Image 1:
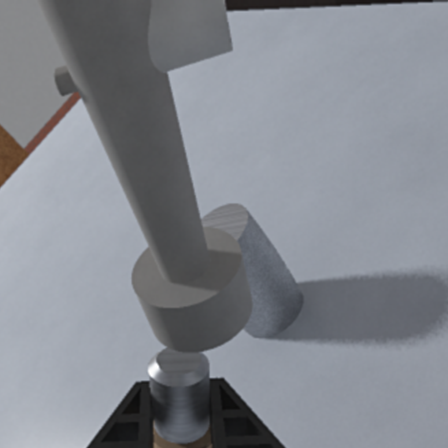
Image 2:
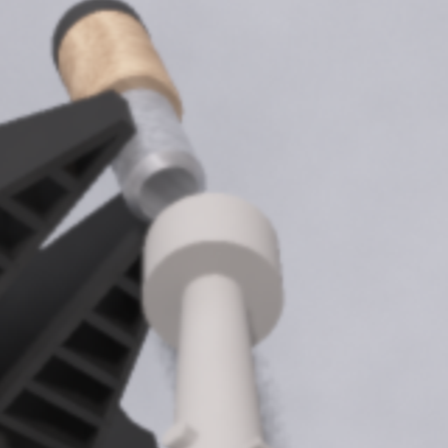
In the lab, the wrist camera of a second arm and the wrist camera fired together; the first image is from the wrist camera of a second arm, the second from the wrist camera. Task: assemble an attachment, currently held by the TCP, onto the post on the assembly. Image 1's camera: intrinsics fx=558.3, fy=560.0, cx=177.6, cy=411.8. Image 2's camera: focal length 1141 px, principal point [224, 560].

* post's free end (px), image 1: [178, 359]
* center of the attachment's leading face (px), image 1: [201, 312]
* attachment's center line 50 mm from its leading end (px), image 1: [113, 53]
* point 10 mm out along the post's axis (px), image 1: [176, 322]
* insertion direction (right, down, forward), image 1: [0.04, 0.69, 0.72]
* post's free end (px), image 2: [168, 194]
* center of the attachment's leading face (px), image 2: [212, 252]
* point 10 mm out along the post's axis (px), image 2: [185, 231]
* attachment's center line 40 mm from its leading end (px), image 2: [217, 423]
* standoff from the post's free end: 11.8 mm
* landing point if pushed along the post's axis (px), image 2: [191, 208]
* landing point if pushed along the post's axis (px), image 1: [201, 357]

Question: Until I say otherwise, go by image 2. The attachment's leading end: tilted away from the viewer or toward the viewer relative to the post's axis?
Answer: away

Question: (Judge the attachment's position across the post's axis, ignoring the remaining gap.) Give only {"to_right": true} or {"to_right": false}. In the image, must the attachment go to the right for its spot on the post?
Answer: {"to_right": false}

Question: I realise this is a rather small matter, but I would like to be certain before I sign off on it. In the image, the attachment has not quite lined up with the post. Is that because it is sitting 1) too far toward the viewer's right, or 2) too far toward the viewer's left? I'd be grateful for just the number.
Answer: 1

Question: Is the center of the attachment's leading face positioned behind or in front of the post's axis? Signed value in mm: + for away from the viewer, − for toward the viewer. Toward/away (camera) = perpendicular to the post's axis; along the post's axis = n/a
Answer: +4.5

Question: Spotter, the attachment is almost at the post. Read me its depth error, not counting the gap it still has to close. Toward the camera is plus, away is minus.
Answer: -4.5 mm

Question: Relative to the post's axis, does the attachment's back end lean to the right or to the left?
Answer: left

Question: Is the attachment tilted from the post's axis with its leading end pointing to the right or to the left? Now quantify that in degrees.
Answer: right, 13.3°

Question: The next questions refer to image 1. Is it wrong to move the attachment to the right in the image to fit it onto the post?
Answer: Yes

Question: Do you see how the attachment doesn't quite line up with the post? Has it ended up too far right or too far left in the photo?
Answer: It's ended up too far right.

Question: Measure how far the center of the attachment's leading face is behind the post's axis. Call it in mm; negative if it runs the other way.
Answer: +0.5

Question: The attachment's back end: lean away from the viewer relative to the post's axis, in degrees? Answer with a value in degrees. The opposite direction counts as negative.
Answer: -9.4
